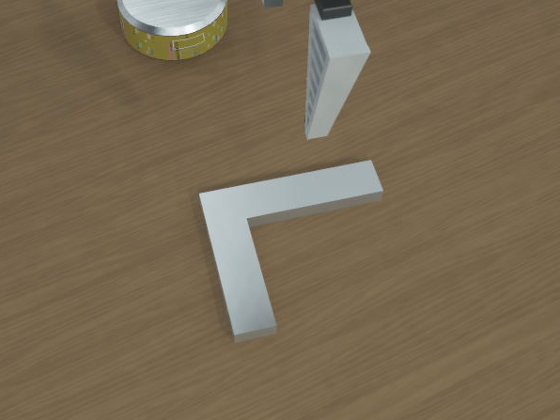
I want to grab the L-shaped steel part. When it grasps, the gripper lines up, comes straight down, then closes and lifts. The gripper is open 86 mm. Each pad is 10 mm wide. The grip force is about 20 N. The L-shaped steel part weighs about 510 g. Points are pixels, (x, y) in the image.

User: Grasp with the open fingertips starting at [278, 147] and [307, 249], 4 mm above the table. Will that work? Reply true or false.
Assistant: true
